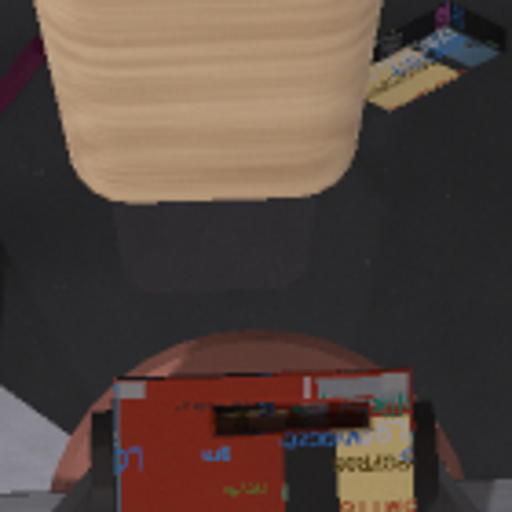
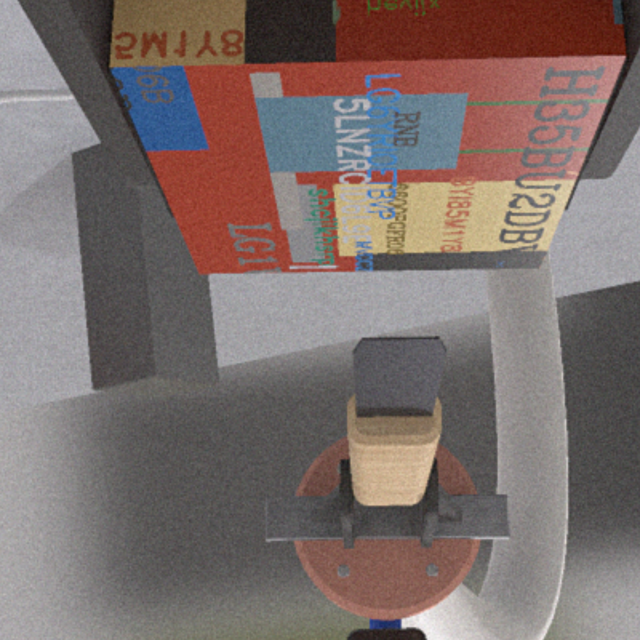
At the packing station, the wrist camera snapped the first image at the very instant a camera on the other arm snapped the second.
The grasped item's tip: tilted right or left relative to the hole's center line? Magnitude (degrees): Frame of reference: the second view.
0°

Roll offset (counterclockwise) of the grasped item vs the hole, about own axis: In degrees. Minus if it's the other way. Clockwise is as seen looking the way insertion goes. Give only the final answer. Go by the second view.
0

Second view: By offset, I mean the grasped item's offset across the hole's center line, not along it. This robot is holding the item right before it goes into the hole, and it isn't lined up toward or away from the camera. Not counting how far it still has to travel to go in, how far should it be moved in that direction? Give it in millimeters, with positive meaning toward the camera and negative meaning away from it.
+0.8 mm

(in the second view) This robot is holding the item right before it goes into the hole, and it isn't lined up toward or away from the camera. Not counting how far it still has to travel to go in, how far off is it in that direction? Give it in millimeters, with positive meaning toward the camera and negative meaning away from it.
-0.8 mm

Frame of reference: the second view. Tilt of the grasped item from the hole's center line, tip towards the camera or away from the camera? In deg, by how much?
0°
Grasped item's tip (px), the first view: x=216, y=287
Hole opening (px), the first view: x=292, y=415
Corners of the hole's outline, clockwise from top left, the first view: x=214, y=405, x=369, y=400, x=371, y=426, x=215, y=431
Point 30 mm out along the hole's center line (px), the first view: x=298, y=368
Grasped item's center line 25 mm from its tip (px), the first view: x=214, y=222
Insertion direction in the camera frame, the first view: [0.03, 0.24, 0.97]
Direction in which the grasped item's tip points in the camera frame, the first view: [0.03, 0.24, 0.97]
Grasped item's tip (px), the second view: x=400, y=338
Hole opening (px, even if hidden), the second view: x=336, y=161
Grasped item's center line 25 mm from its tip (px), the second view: x=397, y=377
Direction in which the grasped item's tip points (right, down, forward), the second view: [-0.03, -0.29, -0.96]
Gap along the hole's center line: 67.9 mm
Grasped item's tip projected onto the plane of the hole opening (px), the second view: x=414, y=154
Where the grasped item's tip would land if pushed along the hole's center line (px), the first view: x=220, y=413
